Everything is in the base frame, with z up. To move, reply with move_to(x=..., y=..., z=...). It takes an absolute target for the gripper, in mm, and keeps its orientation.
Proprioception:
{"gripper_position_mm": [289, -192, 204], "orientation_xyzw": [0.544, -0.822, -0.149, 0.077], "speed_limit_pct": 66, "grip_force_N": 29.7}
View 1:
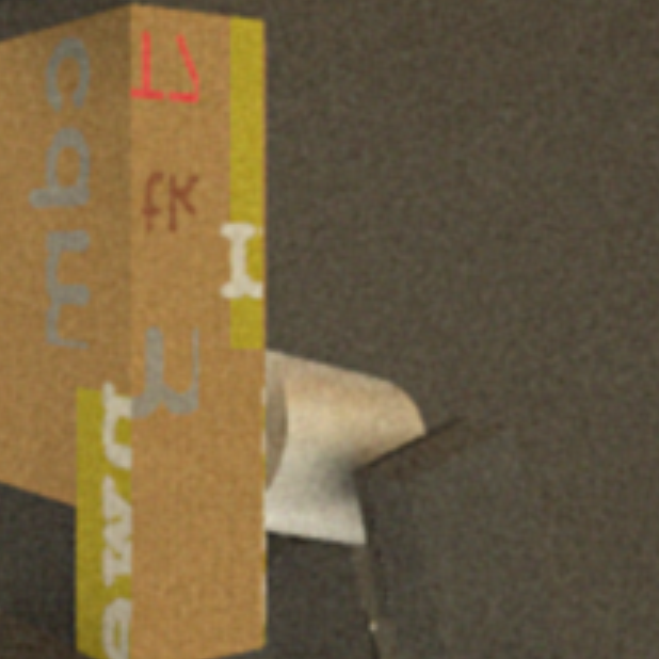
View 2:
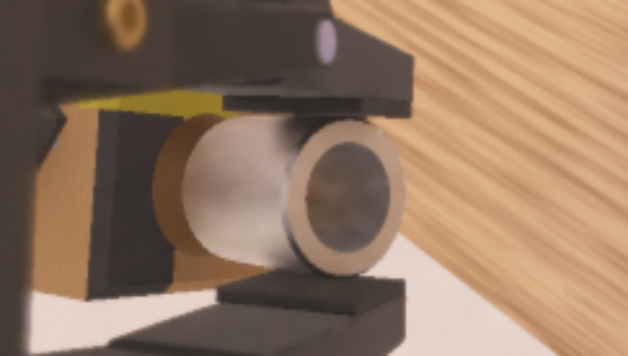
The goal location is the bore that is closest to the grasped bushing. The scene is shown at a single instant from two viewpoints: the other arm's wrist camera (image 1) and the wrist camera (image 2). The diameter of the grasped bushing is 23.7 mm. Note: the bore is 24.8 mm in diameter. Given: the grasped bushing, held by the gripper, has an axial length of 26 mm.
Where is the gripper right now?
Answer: [289, -192, 204]
